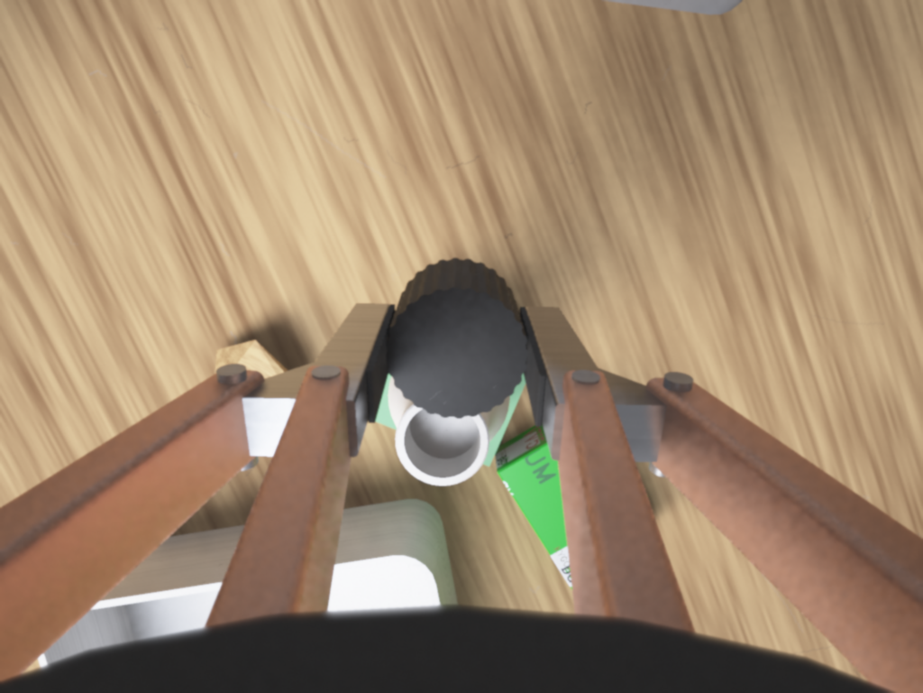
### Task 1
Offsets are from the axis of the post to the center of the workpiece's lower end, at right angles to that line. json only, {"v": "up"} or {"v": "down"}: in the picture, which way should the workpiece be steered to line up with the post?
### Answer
{"v": "down"}
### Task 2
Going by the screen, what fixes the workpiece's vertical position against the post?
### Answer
Bring it lower
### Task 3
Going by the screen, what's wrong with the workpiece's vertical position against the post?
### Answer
It's high
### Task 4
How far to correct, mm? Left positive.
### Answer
4 mm
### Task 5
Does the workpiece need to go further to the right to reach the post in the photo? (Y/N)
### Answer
N
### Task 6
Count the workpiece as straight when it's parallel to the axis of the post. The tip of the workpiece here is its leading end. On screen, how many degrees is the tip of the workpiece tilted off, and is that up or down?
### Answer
14°, up
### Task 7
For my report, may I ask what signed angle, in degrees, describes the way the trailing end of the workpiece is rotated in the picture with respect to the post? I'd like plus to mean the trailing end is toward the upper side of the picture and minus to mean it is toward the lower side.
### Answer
-14°
